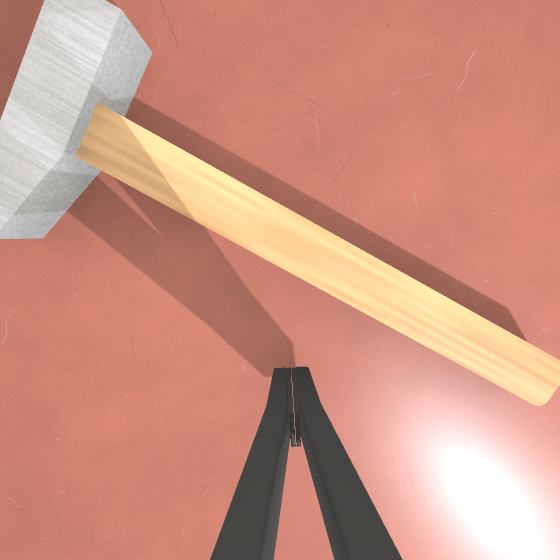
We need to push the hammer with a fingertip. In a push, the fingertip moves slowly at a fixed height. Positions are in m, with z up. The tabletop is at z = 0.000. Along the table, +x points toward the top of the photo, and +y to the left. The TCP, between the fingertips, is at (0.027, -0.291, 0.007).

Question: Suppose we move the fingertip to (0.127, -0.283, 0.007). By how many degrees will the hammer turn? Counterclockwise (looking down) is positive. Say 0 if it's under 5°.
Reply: 42

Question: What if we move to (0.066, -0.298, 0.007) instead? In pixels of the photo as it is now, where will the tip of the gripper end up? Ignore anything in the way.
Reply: (311, 288)

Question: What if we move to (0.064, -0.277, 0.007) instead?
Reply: (257, 294)

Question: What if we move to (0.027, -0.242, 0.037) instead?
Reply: (135, 431)

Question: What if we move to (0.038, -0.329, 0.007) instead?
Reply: (388, 357)

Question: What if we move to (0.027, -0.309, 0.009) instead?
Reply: (338, 385)

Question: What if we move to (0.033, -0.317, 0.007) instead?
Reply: (356, 369)
